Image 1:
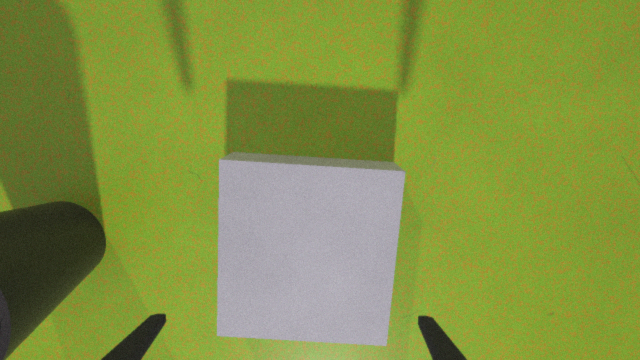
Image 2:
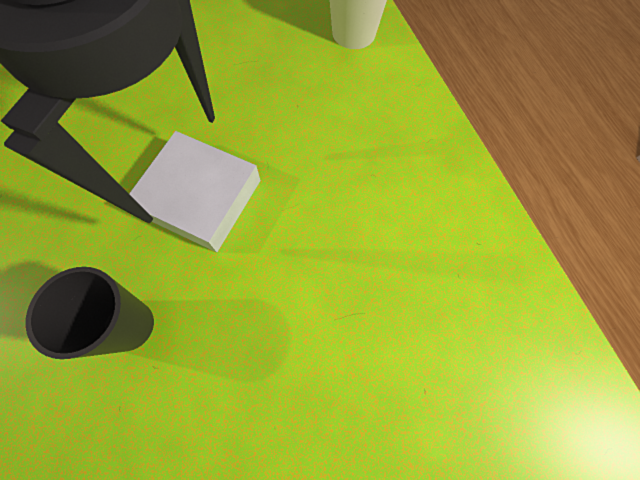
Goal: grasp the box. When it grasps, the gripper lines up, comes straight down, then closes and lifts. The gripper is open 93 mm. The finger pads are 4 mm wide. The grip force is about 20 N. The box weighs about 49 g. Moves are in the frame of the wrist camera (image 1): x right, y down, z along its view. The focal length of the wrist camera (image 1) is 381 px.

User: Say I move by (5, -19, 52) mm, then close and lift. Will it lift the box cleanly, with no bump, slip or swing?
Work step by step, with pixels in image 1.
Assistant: Open fingertips: (217, 242) and (401, 244)
Their height above the table: 11 mm
Way in: clear.
The fingers overlap it by 17 mm from their tips.
Width at the pads: 81 mm
Once gripped, the pads press on it head-on.
Weight: about 49 g
Center of mass: (308, 246), 1 mm horizontally from the middle of where it's gripped
The pads can hold that.
Answer: Yes
